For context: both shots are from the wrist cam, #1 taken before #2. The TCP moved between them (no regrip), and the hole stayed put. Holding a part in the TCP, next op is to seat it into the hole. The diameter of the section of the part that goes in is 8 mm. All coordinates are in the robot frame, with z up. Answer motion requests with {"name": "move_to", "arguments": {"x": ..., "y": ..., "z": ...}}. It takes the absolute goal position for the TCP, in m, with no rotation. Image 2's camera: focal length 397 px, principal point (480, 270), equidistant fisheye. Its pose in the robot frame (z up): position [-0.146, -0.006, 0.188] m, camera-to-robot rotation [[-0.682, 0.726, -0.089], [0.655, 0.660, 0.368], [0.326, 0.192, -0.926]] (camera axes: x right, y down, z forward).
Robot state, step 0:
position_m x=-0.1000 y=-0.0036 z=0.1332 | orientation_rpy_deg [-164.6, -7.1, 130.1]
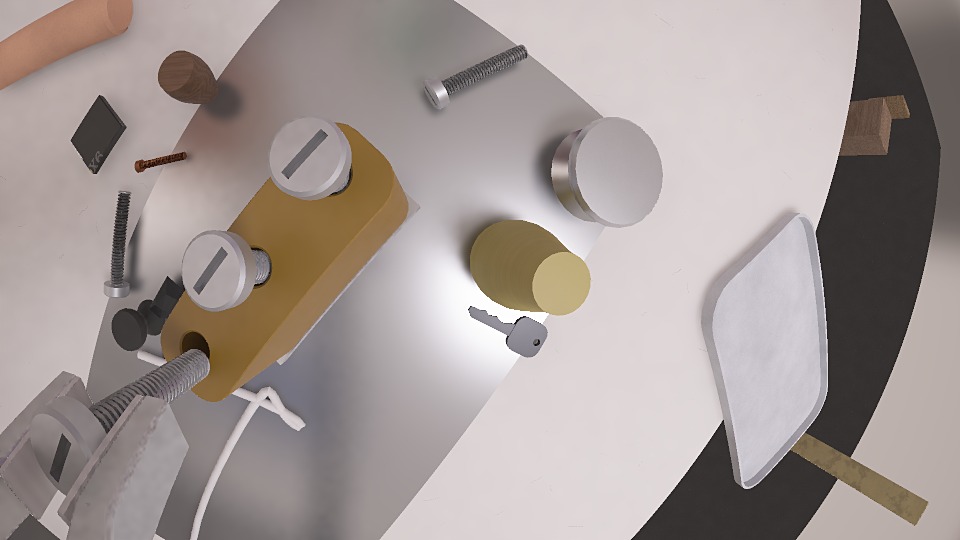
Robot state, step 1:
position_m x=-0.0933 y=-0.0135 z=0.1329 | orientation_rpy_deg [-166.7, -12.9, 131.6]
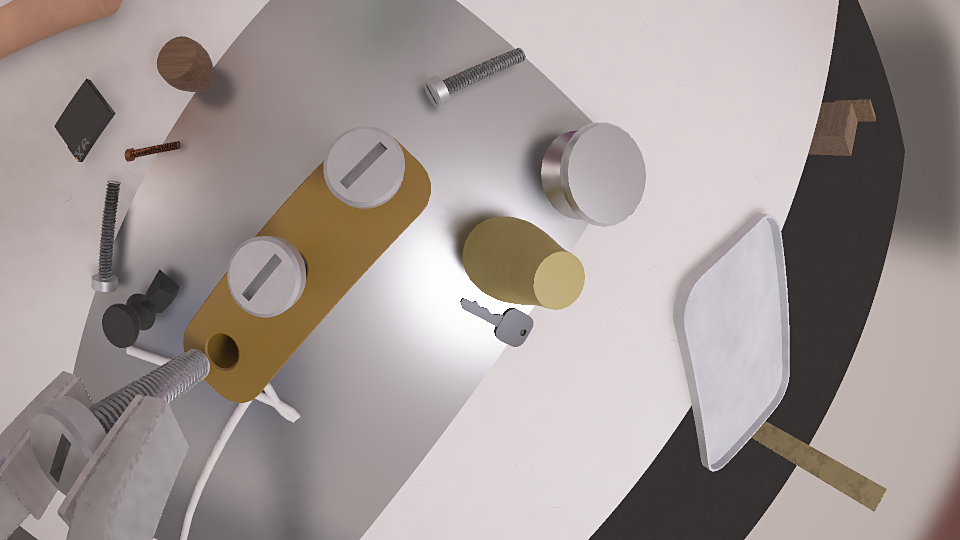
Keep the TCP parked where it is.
{"name": "move_to", "arguments": {"x": -0.0933, "y": -0.0135, "z": 0.1329}}
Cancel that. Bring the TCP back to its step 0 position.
{"name": "move_to", "arguments": {"x": -0.1000, "y": -0.0036, "z": 0.1332}}
